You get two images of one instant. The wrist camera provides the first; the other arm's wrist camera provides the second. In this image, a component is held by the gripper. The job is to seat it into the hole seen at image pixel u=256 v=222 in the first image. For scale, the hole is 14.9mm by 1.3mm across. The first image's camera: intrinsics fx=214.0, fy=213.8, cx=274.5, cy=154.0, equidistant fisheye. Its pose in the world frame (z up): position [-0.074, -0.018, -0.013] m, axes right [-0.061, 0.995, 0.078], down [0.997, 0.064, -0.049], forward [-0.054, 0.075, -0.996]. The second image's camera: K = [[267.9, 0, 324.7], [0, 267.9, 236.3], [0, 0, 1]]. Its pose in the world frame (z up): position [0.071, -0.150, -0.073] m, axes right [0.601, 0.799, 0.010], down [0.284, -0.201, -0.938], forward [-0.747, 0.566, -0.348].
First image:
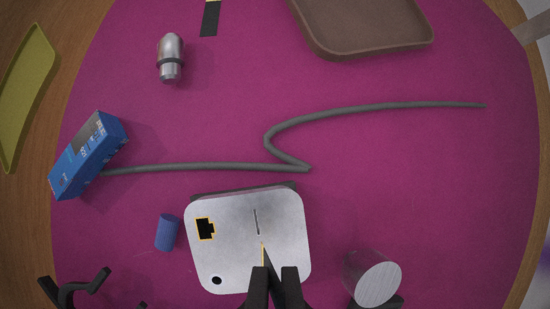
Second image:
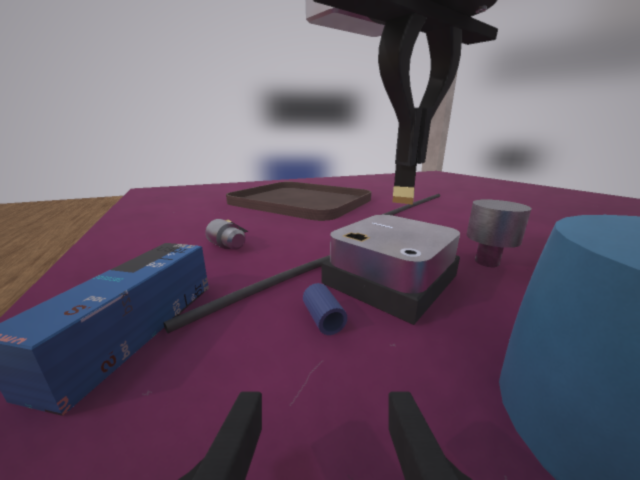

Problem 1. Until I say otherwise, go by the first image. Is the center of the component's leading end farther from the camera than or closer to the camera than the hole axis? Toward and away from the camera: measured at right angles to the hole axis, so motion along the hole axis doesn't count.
farther

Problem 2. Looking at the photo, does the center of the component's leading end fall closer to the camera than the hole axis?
no

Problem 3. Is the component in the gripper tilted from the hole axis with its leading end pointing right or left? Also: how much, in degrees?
left, 6 degrees

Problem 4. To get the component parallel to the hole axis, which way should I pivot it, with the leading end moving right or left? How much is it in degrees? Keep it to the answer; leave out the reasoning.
right, 6 degrees

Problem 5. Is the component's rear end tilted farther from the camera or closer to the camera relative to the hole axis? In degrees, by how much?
closer, 5 degrees

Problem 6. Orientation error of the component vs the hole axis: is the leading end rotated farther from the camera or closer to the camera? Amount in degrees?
farther, 5 degrees

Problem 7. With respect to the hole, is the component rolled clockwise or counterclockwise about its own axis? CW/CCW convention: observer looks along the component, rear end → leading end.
clockwise

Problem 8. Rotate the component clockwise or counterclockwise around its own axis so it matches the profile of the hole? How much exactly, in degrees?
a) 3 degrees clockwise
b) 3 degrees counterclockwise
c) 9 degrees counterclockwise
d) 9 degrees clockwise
c
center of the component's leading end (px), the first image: (261, 255)
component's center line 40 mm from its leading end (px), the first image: (277, 294)
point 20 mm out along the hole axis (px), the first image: (256, 233)
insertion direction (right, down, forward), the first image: [-0.08, 0.05, 1.00]
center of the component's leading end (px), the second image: (402, 203)
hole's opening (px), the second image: (381, 225)
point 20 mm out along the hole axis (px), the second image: (384, 195)
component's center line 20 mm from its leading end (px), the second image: (405, 170)
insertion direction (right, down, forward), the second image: [-0.01, 0.94, 0.35]
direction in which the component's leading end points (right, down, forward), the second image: [-0.03, 0.97, 0.22]
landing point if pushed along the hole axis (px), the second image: (399, 229)
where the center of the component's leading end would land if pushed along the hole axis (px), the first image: (261, 243)
